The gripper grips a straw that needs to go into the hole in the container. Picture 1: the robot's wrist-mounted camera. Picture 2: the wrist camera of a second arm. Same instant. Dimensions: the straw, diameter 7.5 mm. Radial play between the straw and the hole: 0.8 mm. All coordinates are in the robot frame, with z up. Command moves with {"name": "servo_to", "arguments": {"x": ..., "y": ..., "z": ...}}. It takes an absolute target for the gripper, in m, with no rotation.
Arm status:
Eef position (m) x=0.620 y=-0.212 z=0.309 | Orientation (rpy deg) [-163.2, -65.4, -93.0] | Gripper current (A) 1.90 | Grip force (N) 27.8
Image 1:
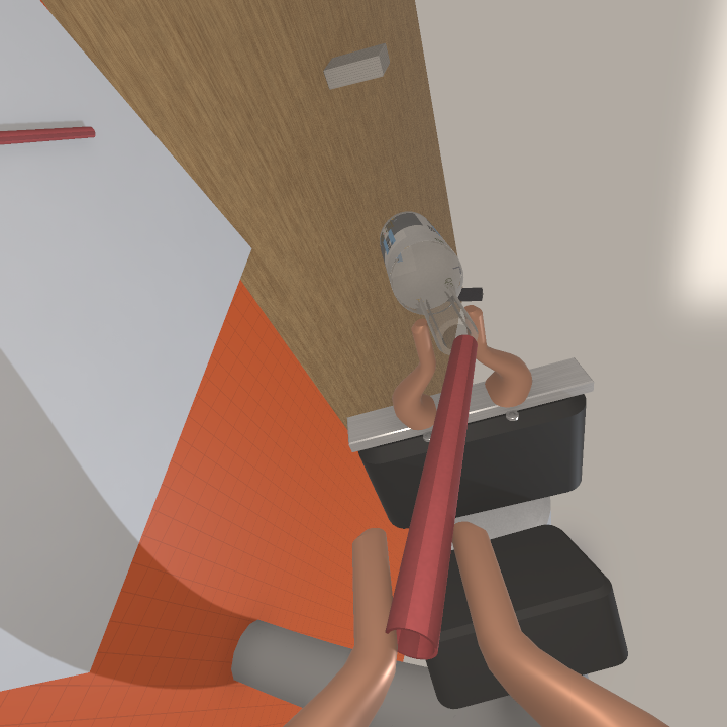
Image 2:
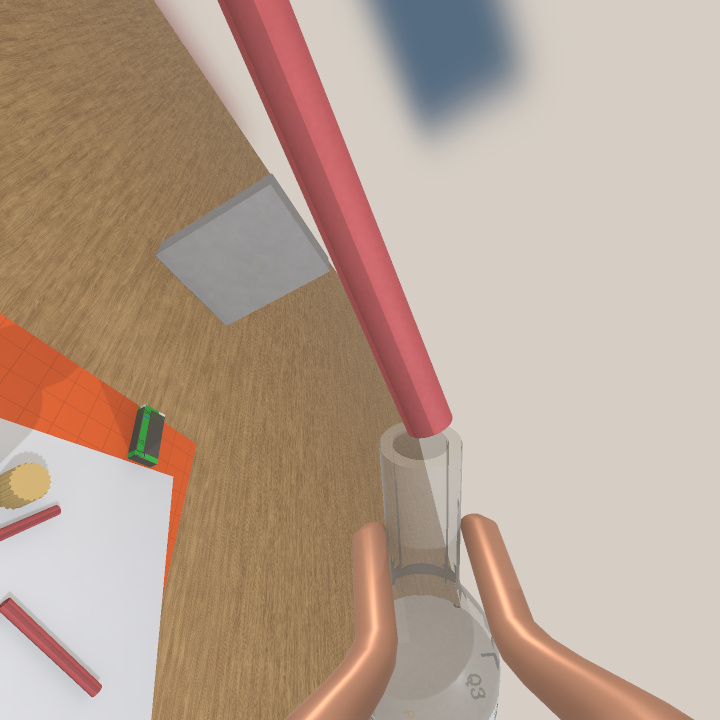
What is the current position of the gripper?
x=0.620 y=-0.212 z=0.309
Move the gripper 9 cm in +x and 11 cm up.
{"name": "servo_to", "arguments": {"x": 0.710, "y": -0.212, "z": 0.419}}
